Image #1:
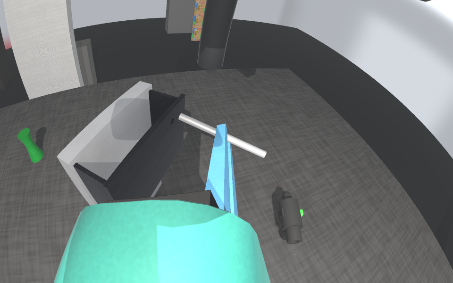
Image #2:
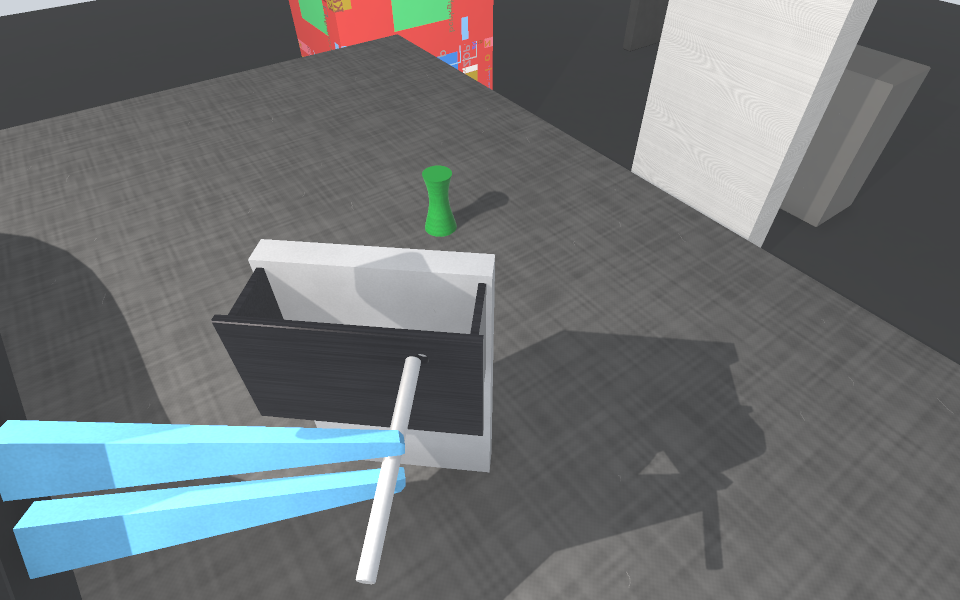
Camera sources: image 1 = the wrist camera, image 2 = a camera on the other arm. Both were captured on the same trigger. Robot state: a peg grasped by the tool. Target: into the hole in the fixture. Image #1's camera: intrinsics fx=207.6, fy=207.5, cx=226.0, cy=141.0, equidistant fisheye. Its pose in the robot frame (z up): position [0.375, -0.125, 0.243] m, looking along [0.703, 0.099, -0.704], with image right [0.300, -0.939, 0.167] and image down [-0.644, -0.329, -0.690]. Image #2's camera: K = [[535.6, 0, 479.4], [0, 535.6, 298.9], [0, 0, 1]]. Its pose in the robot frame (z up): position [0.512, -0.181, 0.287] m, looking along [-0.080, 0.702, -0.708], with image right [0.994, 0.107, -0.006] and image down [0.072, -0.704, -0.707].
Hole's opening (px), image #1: [172, 121]
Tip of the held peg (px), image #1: [180, 116]
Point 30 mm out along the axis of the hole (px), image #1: [209, 134]
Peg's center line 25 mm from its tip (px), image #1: [211, 130]
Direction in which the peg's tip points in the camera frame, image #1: [-0.91, -0.41, 0.02]
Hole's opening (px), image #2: [421, 359]
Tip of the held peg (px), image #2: [413, 360]
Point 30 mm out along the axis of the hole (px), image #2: [403, 435]
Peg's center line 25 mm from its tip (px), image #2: [398, 431]
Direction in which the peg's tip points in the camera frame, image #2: [0.11, -0.79, 0.61]
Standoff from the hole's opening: 6.7 mm
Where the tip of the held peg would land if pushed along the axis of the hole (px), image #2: [417, 344]
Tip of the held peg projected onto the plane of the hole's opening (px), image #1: [171, 113]

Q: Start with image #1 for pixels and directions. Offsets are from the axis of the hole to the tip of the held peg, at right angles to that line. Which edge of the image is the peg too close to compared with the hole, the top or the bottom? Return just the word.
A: top

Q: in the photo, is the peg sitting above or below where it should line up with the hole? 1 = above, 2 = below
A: 1

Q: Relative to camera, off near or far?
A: Near

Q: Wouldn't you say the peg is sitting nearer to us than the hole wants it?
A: Yes

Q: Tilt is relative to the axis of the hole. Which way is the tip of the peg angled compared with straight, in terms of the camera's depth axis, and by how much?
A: Toward the camera, 5°

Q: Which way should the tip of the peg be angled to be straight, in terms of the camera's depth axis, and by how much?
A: Away from the camera, 5°

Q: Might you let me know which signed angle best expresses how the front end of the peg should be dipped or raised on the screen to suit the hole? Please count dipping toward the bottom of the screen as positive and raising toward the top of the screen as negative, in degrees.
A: +5°

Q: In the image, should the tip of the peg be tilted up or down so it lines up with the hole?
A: down
